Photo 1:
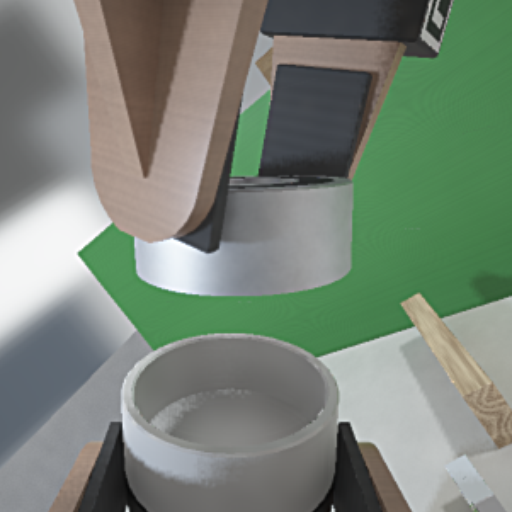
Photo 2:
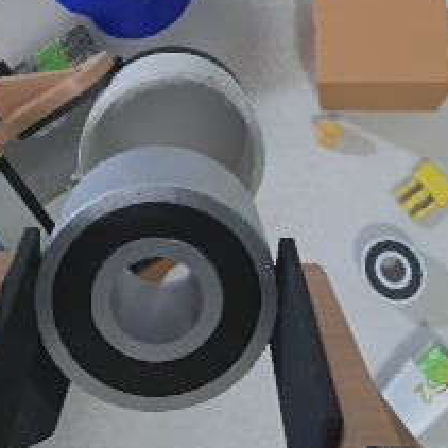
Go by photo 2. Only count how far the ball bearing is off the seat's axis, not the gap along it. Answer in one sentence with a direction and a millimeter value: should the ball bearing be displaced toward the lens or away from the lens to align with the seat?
It should be displaced 4.2 mm toward the lens.
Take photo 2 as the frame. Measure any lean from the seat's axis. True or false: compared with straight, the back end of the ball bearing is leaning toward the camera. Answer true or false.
true
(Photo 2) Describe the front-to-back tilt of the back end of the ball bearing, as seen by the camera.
Leaning toward the camera
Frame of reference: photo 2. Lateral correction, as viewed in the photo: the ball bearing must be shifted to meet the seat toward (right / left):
Right
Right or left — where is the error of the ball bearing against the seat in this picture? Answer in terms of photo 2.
Left
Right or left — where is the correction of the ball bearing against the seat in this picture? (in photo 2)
Right
